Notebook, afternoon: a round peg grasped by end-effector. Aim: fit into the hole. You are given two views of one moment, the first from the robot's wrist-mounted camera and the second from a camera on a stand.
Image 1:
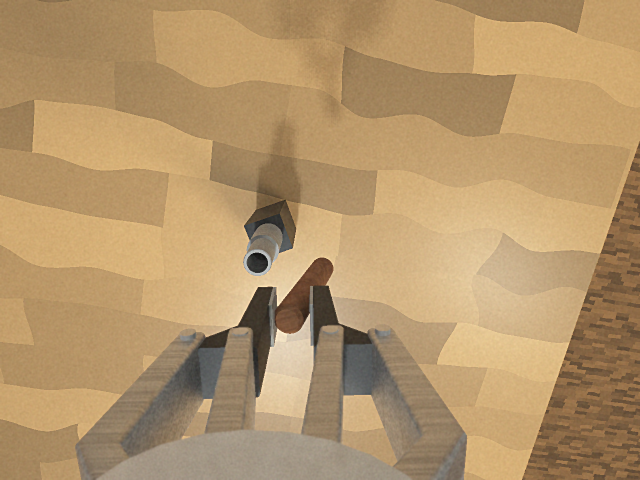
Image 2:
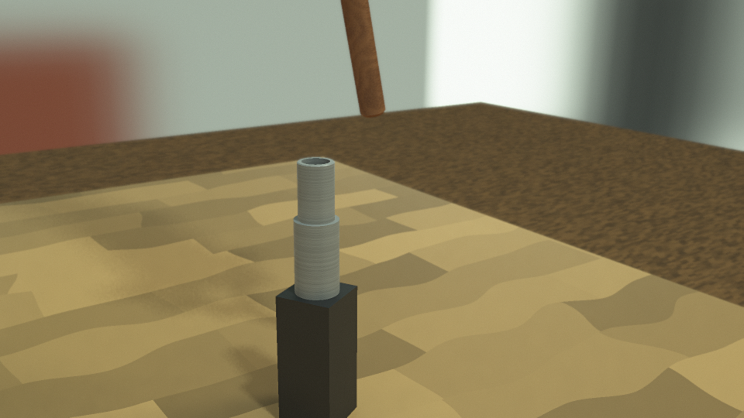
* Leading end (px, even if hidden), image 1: [323, 267]
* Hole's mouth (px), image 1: [257, 262]
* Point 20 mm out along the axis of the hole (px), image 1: [252, 274]
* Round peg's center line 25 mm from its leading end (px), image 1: [312, 282]
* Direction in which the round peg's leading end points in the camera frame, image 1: [0.20, -0.22, 0.96]
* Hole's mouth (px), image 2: [315, 161]
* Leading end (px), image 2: [373, 114]
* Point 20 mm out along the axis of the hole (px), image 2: [315, 114]
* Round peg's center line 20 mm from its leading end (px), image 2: [366, 71]
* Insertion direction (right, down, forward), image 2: [-0.01, 0.96, 0.30]
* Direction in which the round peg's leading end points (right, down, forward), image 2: [0.16, 0.90, 0.41]
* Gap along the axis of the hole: 15.5 mm
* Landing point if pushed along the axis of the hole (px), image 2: [372, 147]
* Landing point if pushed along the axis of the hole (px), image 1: [322, 258]
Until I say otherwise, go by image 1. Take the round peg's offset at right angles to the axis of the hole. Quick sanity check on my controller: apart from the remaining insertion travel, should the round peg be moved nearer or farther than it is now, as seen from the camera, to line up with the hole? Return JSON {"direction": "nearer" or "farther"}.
{"direction": "farther"}
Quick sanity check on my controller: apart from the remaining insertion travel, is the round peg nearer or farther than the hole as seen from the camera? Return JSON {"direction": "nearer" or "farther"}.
{"direction": "nearer"}
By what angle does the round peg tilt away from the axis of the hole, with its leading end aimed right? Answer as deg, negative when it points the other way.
12.4
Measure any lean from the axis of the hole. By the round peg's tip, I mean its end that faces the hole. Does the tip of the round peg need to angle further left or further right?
Further left
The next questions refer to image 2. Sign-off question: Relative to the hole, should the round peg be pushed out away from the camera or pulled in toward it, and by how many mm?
In toward the camera, 26.6 mm
